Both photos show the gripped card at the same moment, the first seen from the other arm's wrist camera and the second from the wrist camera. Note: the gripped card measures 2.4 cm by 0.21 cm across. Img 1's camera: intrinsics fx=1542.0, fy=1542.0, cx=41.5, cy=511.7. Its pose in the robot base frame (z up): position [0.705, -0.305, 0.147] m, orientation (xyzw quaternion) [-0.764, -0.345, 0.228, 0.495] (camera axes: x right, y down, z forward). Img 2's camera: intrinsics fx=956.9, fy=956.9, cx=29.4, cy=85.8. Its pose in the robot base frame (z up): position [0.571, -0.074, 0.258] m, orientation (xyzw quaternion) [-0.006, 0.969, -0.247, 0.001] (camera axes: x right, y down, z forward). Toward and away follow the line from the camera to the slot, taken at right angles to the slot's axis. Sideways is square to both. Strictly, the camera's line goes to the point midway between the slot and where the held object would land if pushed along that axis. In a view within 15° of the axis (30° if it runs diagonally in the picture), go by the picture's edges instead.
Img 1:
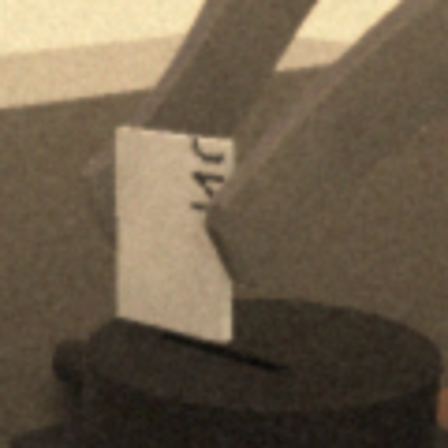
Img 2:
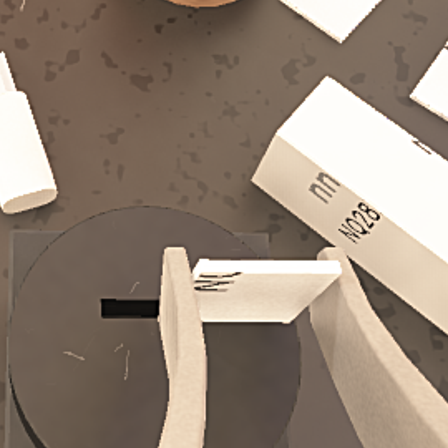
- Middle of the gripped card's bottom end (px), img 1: (172, 329)
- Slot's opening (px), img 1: (221, 351)
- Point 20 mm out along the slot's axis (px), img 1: (226, 229)
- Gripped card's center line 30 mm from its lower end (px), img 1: (172, 147)
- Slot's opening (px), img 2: (165, 309)
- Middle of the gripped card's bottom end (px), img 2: (228, 316)
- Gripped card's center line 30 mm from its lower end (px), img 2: (267, 270)
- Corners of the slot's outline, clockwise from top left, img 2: (100, 298), (229, 300), (230, 319), (101, 318)
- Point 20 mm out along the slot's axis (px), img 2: (179, 279)
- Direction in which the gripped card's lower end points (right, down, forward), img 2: [-0.04, 0.48, 0.88]
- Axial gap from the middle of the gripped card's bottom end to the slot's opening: 1 mm
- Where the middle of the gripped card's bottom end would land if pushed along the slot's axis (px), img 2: (228, 317)
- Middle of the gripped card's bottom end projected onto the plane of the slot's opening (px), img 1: (172, 332)
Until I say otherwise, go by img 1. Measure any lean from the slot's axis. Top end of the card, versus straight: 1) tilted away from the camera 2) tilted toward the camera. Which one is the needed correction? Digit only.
2
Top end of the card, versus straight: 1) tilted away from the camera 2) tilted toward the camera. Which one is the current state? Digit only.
1
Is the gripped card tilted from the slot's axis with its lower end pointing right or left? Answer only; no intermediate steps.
Right
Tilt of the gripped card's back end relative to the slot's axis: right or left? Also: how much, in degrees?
Left, 2 deg
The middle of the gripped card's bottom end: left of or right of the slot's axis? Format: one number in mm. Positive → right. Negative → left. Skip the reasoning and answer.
-8
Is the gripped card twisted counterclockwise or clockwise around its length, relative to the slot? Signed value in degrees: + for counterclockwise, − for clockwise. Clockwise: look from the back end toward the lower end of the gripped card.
1
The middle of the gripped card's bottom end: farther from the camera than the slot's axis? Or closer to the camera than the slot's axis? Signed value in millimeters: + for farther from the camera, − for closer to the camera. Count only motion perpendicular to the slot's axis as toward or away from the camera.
10
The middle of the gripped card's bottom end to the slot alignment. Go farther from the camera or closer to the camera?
Closer
